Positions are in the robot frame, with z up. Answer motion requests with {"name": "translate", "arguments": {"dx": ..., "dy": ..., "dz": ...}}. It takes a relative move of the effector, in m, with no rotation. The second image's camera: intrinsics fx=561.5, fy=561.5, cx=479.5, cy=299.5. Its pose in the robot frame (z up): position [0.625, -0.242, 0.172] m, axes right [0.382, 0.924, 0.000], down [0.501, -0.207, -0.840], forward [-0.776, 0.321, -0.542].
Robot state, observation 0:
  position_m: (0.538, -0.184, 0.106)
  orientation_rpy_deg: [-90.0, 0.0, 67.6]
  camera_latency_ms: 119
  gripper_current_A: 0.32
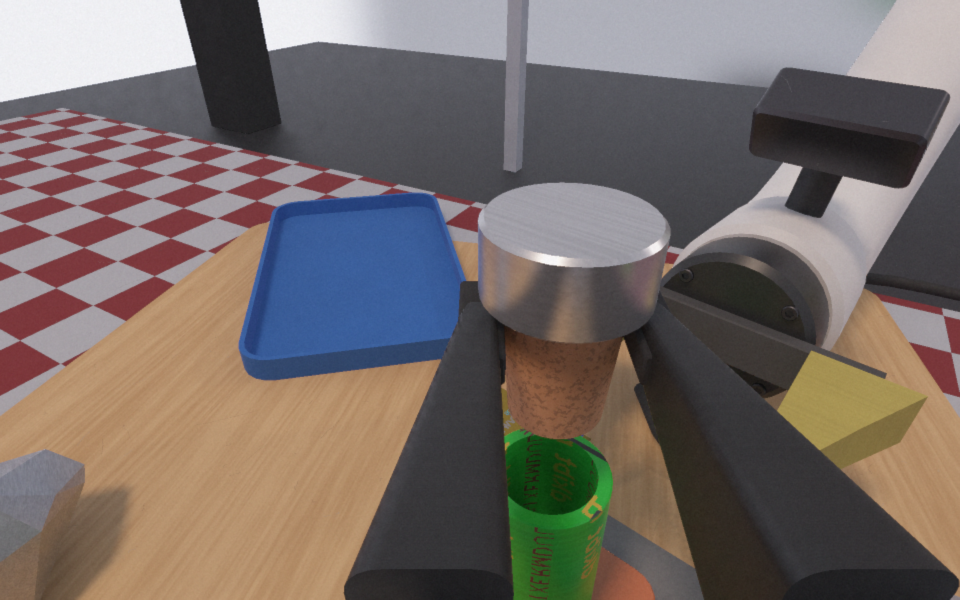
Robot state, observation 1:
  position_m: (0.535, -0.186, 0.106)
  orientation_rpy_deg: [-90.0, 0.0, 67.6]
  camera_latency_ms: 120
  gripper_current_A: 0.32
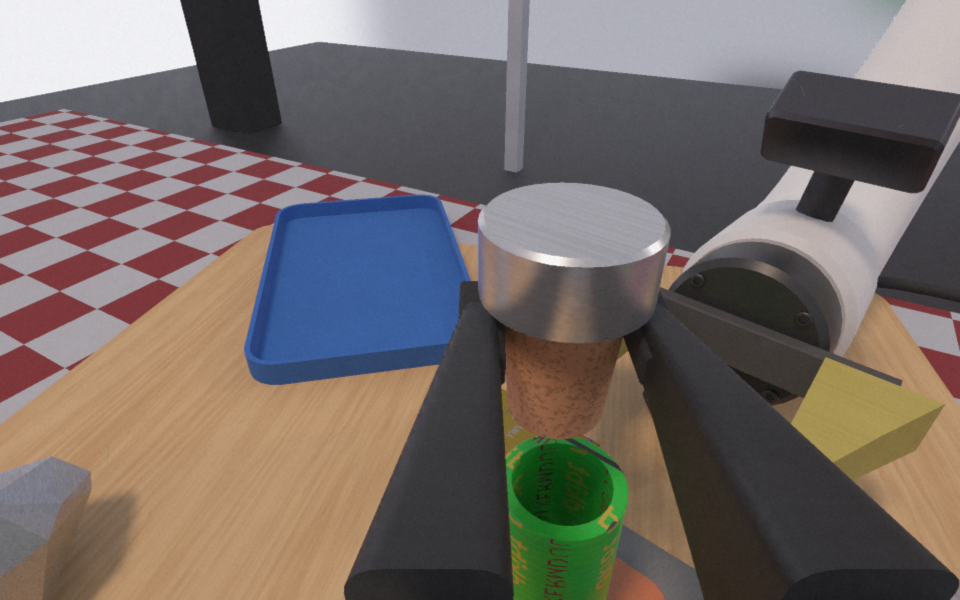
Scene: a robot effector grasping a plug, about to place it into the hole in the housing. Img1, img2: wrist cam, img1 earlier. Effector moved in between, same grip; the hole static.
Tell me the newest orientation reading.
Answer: [-90.0, 0.0, 67.6]
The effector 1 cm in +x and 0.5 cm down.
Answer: {"name": "translate", "arguments": {"dx": 0.010, "dy": 0.000, "dz": -0.005}}
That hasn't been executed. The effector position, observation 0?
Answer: (0.538, -0.184, 0.106)
